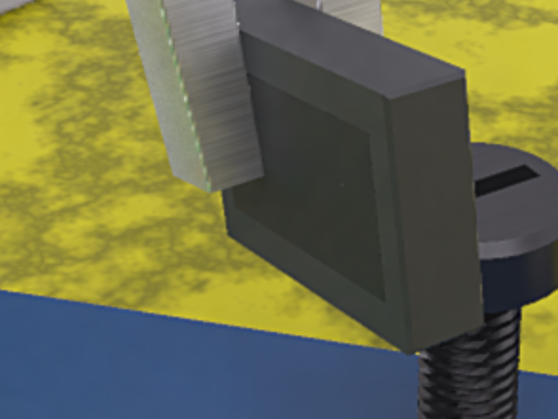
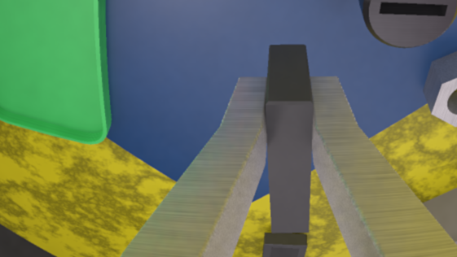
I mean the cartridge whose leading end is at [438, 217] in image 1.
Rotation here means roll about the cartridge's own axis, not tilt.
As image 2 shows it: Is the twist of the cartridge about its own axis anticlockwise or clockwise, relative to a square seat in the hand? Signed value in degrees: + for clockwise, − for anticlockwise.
-1

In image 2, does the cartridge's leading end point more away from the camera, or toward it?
away
